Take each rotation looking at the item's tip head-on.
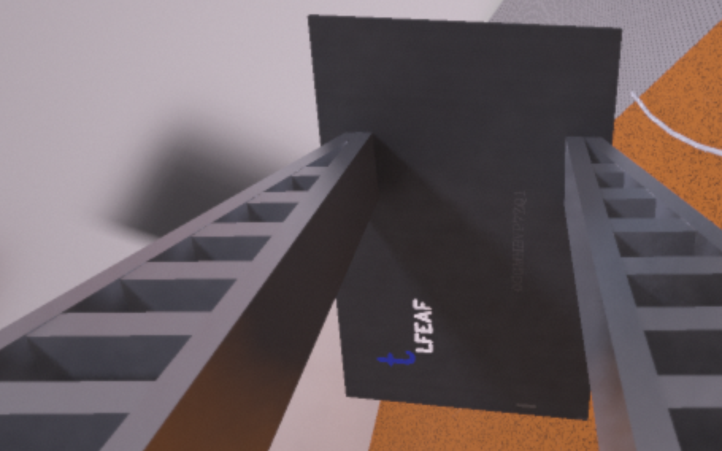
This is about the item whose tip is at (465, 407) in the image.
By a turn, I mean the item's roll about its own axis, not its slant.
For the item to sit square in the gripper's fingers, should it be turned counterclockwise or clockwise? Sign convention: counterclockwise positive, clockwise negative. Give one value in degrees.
-5
